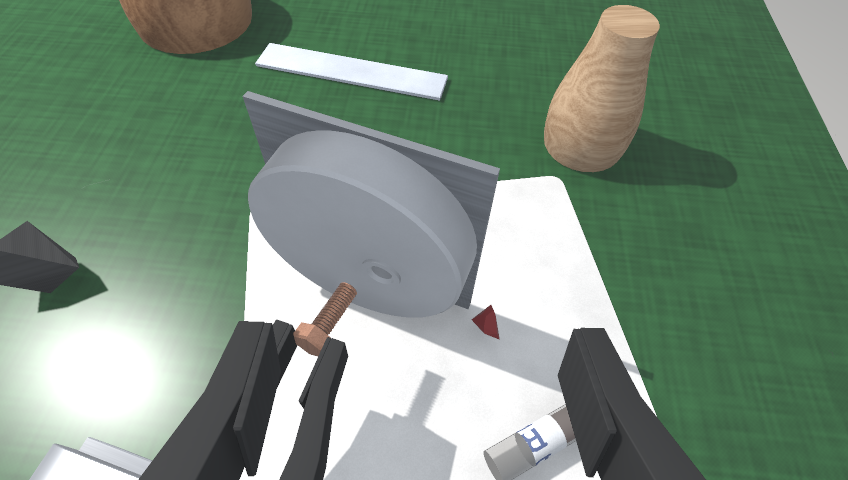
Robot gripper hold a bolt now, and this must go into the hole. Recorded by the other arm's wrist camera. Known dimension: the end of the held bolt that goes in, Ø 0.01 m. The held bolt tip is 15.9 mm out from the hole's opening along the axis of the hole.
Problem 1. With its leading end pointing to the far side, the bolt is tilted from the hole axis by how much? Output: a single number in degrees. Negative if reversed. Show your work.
If it were straight, the bolt would be seen about 66° from end-on
It's seen about 65° from end-on
Its back end leans 66 - 65 = 1° to the near side, so its leading end points to the far side
Final answer: 1
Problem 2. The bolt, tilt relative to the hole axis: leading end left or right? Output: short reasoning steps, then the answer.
Leading end at (348, 288)
30 mm back along its center line: (314, 337)
If it were straight, that would be at (319, 341)
The difference has a component of 6.3 px left
At about 2.2 px/mm, that's 6.3 / 2.2 = 2.9 mm
Its back end leans asin(2.9 / 30) = 6° that way, so its leading end points right
Final answer: right
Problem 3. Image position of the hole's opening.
(380, 275)
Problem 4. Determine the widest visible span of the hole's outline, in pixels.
22 px
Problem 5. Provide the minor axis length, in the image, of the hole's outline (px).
10 px
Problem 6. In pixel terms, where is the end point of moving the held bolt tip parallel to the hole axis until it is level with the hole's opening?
(363, 263)
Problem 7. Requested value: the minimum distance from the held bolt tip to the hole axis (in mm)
11.0 mm
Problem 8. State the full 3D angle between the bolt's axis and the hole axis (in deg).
6°
